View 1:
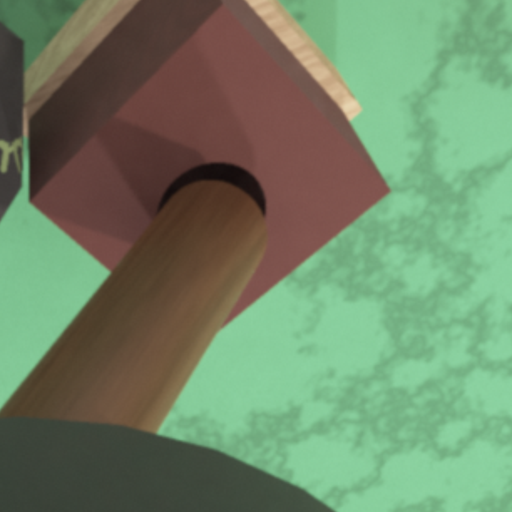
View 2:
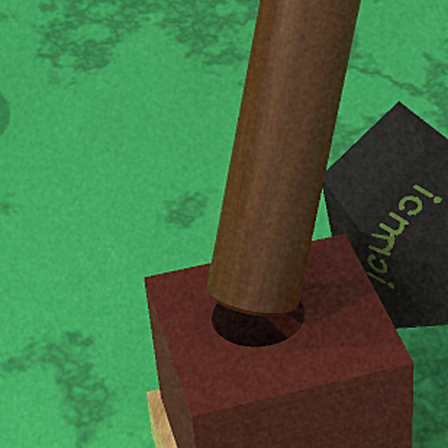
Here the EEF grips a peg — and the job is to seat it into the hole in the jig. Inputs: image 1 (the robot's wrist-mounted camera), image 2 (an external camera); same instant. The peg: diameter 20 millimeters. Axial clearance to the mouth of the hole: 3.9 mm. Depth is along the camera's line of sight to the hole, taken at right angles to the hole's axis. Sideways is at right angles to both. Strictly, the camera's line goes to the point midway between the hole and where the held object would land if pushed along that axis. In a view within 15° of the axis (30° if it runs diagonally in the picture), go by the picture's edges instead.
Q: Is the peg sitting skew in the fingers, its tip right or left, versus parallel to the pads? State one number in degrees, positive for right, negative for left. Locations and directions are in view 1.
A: 25
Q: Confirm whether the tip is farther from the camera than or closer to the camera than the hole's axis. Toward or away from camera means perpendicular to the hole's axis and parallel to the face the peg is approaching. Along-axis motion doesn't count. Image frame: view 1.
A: Farther
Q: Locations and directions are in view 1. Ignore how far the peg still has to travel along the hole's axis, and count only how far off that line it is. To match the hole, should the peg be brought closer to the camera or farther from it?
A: Closer
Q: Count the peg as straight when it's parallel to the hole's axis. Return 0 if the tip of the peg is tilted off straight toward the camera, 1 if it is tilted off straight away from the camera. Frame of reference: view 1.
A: 1
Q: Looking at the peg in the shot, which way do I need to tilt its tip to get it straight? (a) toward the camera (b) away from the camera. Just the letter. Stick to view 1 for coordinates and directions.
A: a
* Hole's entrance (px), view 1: (211, 214)
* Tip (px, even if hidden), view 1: (215, 230)
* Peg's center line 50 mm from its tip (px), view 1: (114, 373)
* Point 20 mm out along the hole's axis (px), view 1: (227, 269)
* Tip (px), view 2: (251, 300)
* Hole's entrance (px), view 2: (258, 315)
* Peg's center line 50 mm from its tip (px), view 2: (296, 74)
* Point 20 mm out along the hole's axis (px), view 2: (252, 243)
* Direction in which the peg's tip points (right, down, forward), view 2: [-0.21, 0.93, 0.29]
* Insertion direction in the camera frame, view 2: [0.01, 0.77, 0.64]
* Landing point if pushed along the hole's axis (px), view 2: (252, 314)
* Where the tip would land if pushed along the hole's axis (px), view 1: (212, 220)
